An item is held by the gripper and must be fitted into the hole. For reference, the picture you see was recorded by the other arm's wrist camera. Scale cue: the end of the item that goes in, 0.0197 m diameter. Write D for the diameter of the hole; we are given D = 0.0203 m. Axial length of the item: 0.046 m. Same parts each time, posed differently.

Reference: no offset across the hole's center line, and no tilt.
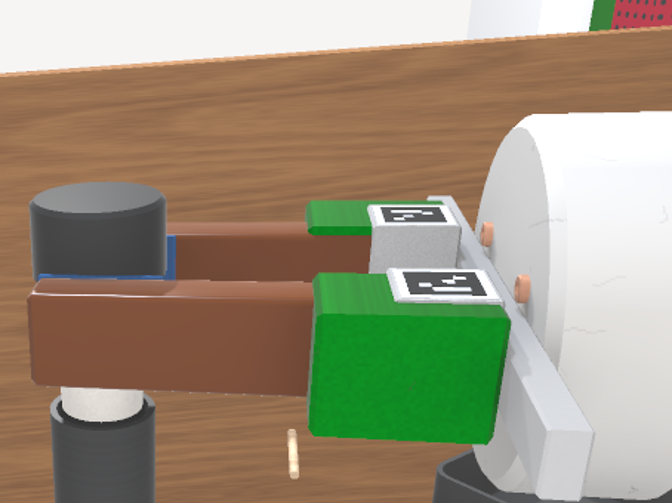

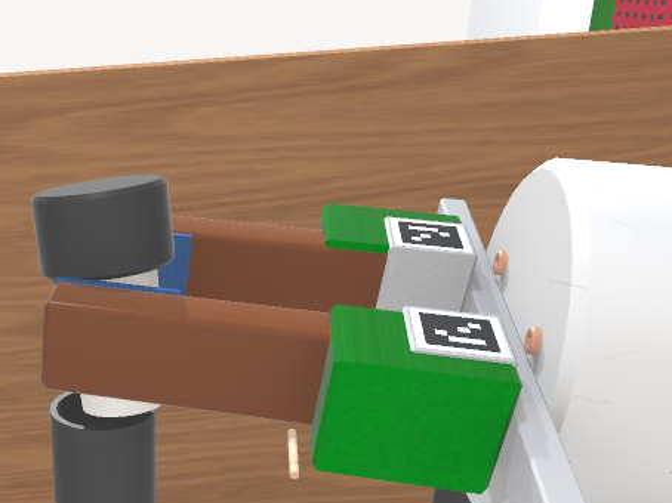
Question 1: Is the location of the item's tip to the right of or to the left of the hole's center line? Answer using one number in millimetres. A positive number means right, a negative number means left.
5
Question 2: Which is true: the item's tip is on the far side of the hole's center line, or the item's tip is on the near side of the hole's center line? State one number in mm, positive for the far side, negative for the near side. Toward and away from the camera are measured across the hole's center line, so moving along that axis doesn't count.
-5
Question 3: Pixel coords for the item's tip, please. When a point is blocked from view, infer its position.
(123, 403)

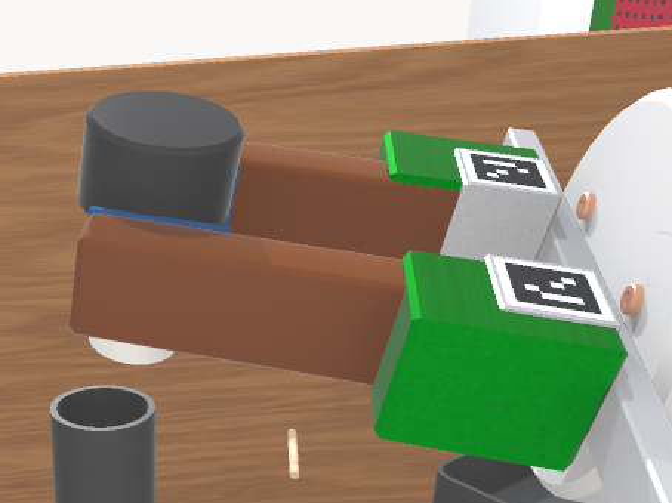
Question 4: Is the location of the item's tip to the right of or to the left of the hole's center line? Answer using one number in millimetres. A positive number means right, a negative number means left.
7
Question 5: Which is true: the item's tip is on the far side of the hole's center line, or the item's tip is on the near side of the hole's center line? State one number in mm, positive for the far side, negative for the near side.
-12
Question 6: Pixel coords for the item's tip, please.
(132, 339)
